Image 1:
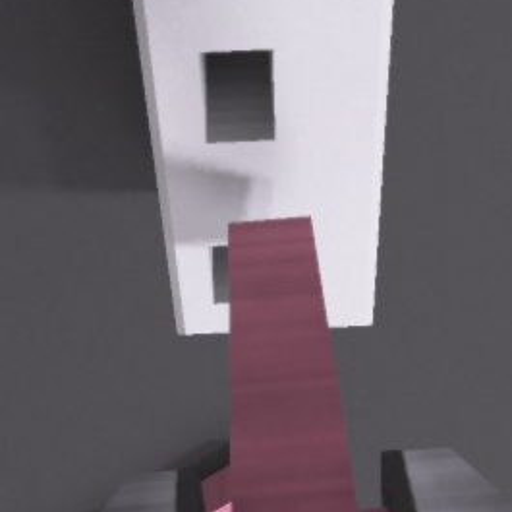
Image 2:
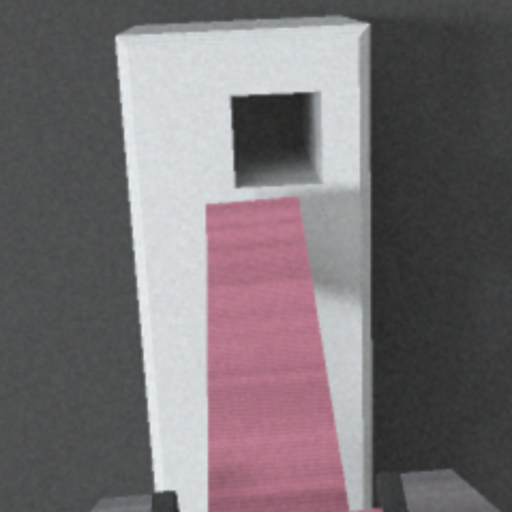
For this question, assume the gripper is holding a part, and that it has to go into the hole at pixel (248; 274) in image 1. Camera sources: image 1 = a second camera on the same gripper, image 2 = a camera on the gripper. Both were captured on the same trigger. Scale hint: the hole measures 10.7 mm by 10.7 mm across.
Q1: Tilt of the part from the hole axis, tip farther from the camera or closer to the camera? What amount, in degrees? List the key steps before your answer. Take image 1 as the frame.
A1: If it were straight, the part would be seen about 40° from end-on
It's seen about 27° from end-on
Its back end leans 40 - 27 = 13° closer to the camera, so its tip points farther from the camera
Answer: 13° farther

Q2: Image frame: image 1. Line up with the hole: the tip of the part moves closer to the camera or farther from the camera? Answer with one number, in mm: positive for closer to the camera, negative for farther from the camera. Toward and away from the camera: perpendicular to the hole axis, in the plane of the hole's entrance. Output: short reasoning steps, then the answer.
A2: Tip at (272, 257), hole at (248, 274)
Gap along the axis ≈ 8.7 mm
Pushed straight in, it lands at (269, 214)
Its miss has a component of 58.5 px closer to the camera
Scale that way ≈ 5.72 px/mm
Offset = 58.5 / 5.72 = 10.2 mm
Answer: -10.2

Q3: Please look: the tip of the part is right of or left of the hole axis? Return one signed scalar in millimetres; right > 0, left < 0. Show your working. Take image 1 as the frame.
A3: Tip at (272, 257), hole at (248, 274)
Gap along the axis ≈ 8.7 mm
Pushed straight in, it lands at (269, 214)
Its miss has a component of 24.5 px right
Scale that way ≈ 7.27 px/mm
Offset = 24.5 / 7.27 = 3.4 mm
Answer: +3.4

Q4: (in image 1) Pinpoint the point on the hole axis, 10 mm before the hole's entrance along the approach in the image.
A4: (250, 323)

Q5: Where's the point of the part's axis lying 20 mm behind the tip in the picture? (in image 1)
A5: (279, 337)

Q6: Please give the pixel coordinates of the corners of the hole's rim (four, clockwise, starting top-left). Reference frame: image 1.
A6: (207, 246), (285, 242), (286, 300), (213, 304)

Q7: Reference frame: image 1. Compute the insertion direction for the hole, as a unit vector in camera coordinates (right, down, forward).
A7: [-0.05, -0.77, 0.63]

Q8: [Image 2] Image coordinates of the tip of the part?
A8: (255, 242)

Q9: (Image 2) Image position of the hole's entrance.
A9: (277, 140)

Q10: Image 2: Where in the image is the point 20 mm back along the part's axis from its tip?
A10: (262, 328)

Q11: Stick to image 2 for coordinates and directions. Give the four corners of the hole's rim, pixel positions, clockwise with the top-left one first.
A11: (230, 95), (321, 91), (323, 183), (234, 188)

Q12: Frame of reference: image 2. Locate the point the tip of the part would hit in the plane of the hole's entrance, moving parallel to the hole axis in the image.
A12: (253, 227)

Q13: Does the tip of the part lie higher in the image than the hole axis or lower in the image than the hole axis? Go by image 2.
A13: Lower

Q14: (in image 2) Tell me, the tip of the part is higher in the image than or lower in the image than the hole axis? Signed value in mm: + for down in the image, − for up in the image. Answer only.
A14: +10.4

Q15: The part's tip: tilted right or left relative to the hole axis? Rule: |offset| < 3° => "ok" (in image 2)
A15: ok
